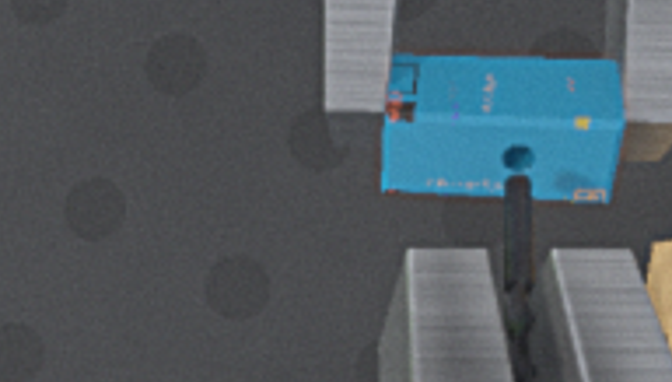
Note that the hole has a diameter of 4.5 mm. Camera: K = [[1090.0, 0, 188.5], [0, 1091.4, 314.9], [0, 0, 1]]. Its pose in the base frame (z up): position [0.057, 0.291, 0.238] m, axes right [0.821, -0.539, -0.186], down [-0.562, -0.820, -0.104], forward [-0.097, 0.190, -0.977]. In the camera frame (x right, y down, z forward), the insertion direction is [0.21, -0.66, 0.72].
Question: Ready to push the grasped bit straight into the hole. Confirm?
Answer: Not yet. Shift the grasped bit 1 mm to the far side. Then guide it straight in.
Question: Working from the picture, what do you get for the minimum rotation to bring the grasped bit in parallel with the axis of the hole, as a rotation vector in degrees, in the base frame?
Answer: [0, 0, 0]
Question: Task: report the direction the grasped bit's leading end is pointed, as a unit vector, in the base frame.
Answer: [0.47, 0.56, -0.68]
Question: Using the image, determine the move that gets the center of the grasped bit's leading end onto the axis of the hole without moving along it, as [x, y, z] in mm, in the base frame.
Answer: [-0.4, -1.0, -1.1]
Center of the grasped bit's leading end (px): (517, 182)
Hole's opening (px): (518, 158)
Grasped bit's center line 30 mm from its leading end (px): (520, 326)
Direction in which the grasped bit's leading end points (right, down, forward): [0.21, -0.66, 0.73]
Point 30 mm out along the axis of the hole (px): (520, 291)
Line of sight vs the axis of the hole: 33°
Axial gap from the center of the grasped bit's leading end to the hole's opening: 8 mm
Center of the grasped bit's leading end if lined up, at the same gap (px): (519, 191)
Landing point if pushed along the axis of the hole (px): (517, 150)
